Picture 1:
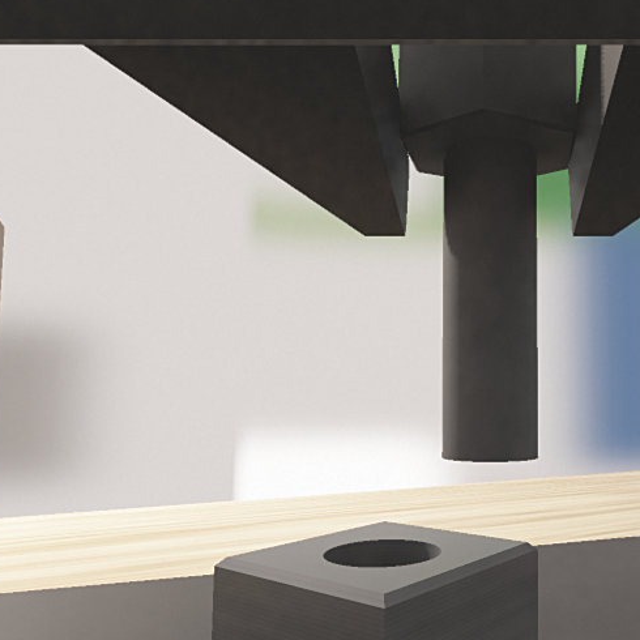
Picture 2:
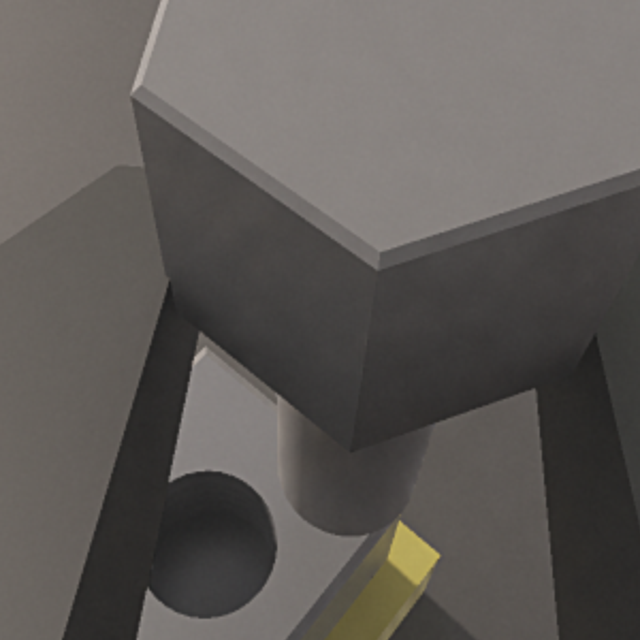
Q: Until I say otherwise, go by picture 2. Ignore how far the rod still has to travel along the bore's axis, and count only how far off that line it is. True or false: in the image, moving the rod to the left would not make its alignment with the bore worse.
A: True
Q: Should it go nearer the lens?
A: Yes
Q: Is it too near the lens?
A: No
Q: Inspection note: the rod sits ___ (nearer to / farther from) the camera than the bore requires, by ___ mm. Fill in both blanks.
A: Farther from, 4.0 mm
